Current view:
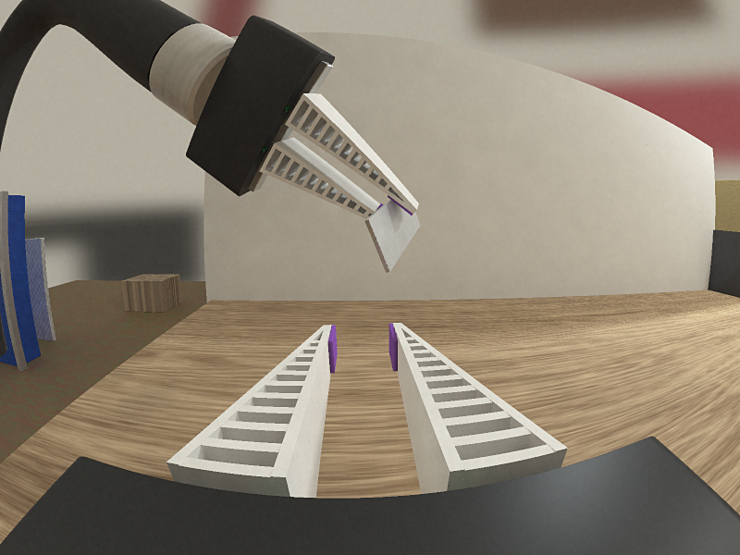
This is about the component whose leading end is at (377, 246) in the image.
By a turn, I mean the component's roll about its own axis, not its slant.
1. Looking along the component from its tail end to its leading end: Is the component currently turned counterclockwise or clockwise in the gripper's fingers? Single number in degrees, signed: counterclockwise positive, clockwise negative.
30
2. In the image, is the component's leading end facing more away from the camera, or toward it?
toward
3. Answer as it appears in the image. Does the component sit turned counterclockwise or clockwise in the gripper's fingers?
clockwise
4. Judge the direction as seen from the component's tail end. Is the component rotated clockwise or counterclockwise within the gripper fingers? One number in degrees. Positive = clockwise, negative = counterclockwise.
-30
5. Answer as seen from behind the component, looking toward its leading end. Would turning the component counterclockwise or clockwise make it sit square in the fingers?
clockwise
